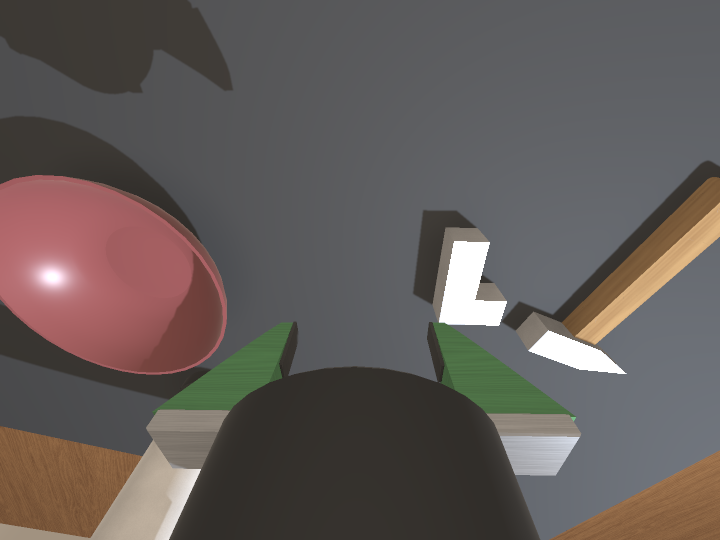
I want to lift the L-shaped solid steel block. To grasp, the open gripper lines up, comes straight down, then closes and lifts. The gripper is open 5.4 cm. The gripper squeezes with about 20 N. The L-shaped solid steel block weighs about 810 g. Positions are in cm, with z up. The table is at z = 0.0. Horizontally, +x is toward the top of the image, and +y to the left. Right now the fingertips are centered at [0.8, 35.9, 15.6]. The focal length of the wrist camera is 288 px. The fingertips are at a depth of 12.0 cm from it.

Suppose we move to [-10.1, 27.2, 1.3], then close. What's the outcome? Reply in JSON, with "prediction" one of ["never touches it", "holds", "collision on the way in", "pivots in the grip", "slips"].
{"prediction": "collision on the way in"}
